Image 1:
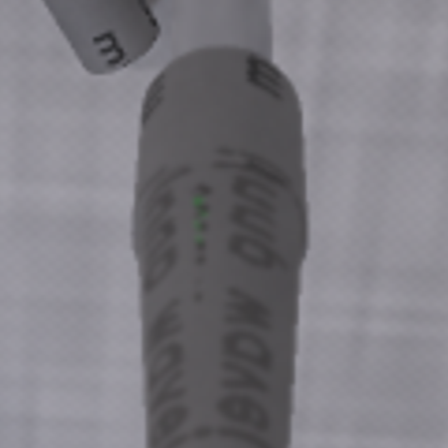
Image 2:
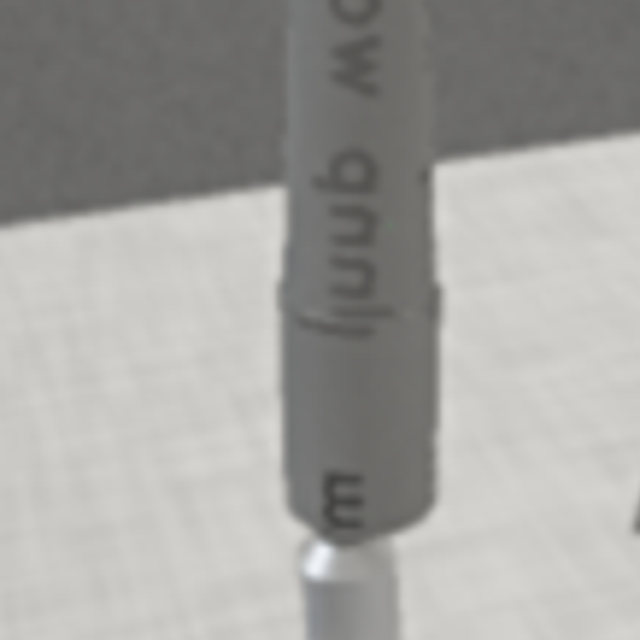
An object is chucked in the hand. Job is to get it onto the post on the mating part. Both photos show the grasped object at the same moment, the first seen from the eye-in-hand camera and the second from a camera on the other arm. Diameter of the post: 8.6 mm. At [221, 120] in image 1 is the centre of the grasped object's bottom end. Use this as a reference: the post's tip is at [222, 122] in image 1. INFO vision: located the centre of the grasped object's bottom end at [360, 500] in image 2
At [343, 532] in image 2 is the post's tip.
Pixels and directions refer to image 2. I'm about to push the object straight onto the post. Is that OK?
No. Swing the object's rear end 4° left, pivoting on its leading end. Shift the object 1.7 mm left and 0.6 mm closer to the camera. Then slide it straight on.
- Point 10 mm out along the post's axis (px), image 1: [222, 187]
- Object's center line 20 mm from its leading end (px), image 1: [220, 240]
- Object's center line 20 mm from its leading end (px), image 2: [360, 279]
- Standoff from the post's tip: 2.7 mm
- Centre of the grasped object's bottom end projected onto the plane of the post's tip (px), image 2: [363, 527]
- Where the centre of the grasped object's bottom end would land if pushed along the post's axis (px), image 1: [221, 102]
